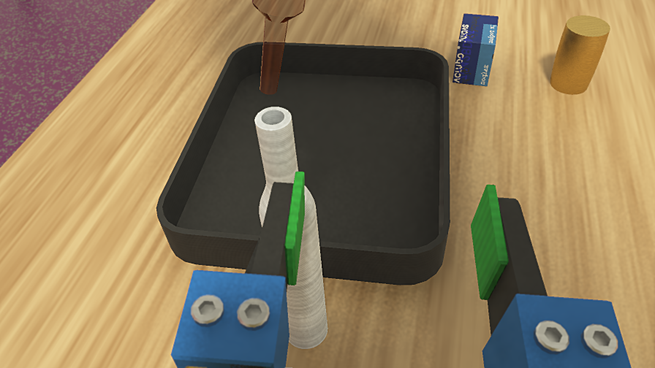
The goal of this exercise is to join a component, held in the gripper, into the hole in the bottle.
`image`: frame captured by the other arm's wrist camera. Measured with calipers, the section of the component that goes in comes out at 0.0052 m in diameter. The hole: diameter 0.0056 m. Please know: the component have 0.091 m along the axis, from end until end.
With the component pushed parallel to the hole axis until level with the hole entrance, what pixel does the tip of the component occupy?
[269, 96]
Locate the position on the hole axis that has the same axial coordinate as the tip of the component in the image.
[271, 110]
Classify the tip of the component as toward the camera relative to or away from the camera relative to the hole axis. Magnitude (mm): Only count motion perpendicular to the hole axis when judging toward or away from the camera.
8.3 mm away
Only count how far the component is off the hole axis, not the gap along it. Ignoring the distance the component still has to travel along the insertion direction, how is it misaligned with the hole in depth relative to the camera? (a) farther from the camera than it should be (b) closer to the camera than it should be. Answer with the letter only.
a
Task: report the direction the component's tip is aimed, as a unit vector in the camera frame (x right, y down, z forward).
[-0.17, 0.72, 0.68]
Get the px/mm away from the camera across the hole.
2.6
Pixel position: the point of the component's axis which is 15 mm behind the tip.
[274, 34]
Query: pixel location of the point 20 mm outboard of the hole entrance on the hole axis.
[261, 43]
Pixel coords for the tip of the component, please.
[268, 89]
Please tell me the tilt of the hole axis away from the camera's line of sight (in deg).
51
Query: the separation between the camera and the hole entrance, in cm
12.9 cm
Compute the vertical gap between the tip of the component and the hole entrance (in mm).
2.1
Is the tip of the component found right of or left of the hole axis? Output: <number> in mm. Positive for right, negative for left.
0.0
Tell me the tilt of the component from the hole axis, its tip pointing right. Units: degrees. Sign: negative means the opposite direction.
-13
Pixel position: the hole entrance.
[272, 117]
